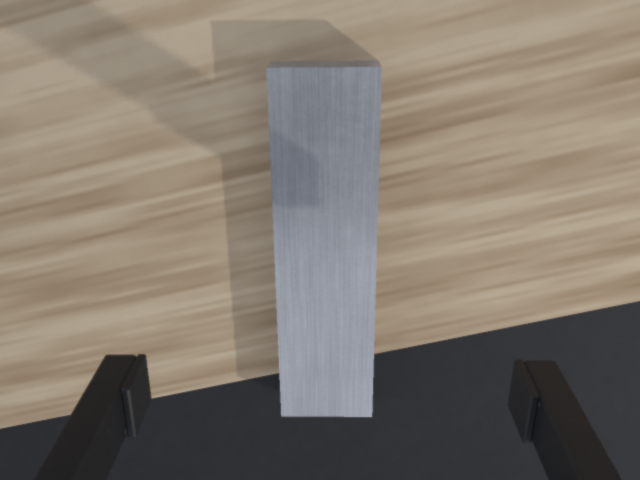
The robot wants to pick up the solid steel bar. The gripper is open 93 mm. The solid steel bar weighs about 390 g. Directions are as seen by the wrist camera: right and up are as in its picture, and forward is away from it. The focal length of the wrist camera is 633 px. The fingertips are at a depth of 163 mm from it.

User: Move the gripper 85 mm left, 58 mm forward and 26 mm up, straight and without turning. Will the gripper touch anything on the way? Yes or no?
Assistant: Yes
